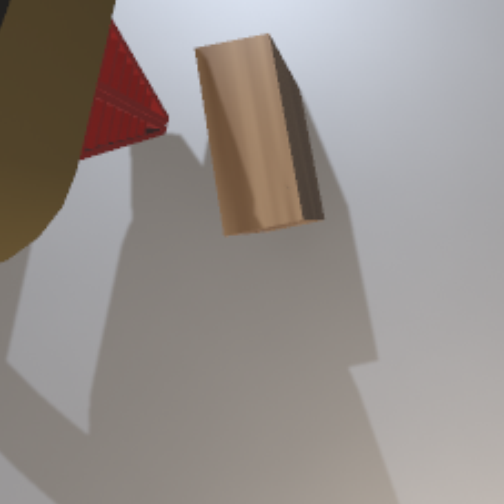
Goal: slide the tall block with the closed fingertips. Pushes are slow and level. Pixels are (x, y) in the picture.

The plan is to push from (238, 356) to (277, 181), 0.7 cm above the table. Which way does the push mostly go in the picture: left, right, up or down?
up

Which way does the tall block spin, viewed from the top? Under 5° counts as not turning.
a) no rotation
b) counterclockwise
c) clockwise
a
